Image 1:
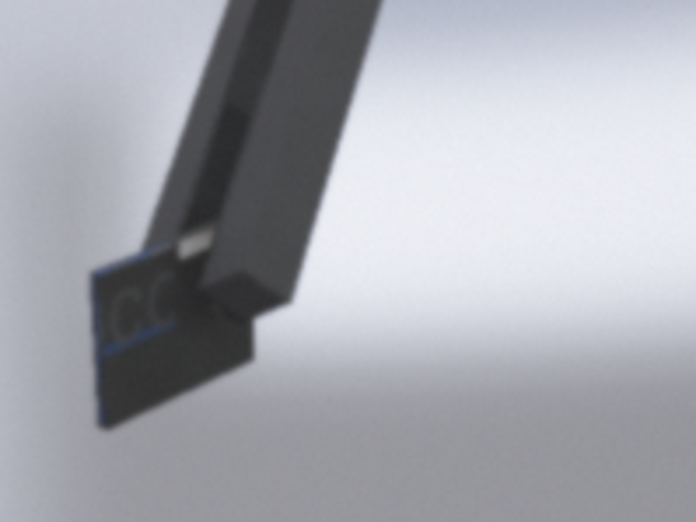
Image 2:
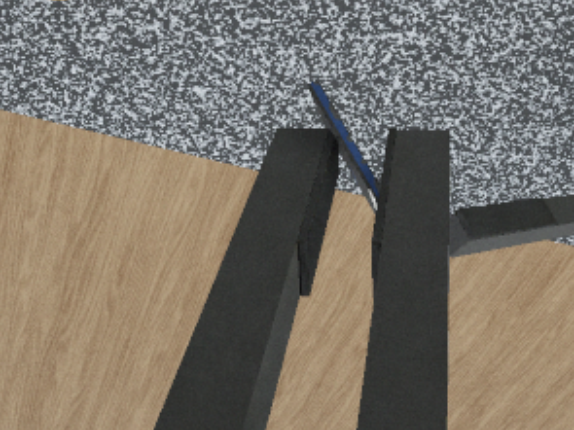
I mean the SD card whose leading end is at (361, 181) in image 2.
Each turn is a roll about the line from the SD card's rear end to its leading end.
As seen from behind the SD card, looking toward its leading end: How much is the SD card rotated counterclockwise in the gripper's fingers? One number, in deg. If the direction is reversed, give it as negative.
32
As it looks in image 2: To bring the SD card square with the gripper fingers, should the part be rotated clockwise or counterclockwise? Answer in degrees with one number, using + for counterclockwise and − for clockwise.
-32
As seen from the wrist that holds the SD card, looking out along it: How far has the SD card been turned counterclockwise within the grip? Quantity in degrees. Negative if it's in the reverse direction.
32
